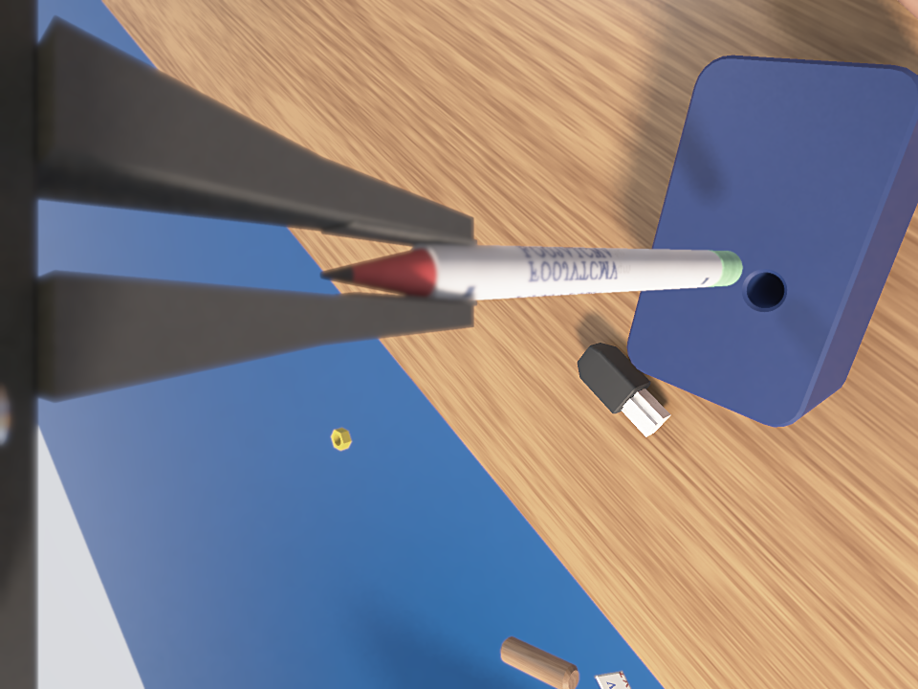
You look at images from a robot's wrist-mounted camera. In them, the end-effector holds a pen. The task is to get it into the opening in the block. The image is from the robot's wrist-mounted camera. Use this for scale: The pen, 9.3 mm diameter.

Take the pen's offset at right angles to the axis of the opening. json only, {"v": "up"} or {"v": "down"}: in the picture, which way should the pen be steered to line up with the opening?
{"v": "down"}
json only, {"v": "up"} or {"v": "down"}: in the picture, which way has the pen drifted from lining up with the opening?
{"v": "up"}
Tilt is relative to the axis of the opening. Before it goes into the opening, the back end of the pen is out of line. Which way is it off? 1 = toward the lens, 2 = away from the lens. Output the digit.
2
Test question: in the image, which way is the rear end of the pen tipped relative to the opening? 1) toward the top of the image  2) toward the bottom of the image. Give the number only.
1
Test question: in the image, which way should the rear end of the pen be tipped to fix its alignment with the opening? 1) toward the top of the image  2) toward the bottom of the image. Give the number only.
2
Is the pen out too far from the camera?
Yes
